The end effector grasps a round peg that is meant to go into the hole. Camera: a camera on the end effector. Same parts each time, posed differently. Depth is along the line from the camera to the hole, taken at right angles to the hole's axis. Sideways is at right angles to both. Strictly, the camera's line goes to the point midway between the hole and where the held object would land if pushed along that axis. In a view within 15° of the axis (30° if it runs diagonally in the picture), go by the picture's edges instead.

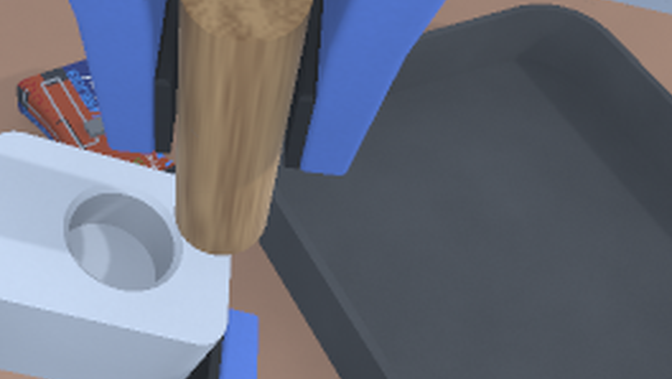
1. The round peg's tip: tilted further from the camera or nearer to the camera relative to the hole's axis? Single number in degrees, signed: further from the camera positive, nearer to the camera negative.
+15
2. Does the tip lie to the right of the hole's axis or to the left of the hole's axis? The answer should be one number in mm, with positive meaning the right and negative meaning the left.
+10.4
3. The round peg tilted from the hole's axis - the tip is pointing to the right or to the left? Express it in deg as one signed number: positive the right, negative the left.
+14
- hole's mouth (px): (124, 236)
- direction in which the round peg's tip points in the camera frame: [-0.03, 0.39, 0.92]

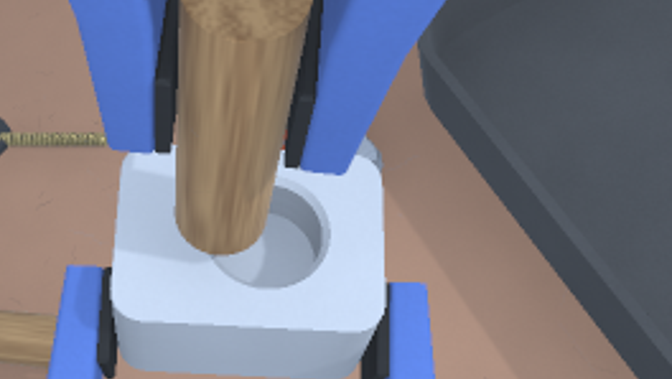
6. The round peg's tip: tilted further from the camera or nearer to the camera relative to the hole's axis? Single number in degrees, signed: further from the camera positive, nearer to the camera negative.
0
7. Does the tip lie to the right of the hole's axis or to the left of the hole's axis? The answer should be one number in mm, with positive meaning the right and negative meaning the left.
-7.1
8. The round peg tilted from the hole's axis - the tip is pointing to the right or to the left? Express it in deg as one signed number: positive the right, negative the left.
-1
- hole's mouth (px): (266, 230)
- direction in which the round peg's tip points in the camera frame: [-0.03, 0.39, 0.92]

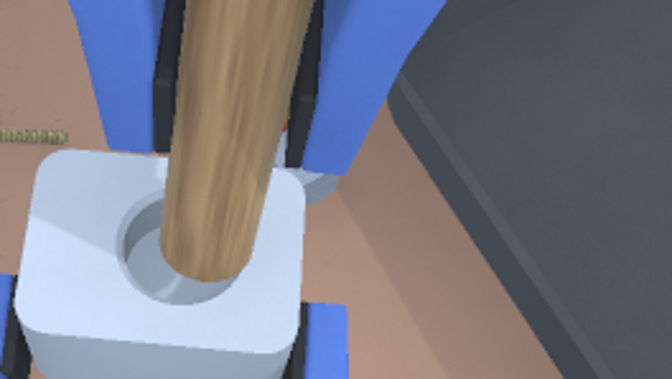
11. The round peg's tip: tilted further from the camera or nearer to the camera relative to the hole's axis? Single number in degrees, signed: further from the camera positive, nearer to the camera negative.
-12
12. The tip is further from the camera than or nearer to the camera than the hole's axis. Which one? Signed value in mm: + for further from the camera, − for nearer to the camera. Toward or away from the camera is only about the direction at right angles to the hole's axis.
-0.4
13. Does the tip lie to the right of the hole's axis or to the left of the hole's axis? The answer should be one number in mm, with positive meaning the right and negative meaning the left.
+3.5
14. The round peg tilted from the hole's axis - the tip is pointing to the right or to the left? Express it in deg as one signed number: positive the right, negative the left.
-3
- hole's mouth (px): (181, 244)
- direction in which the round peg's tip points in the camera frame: [-0.10, 0.56, 0.82]
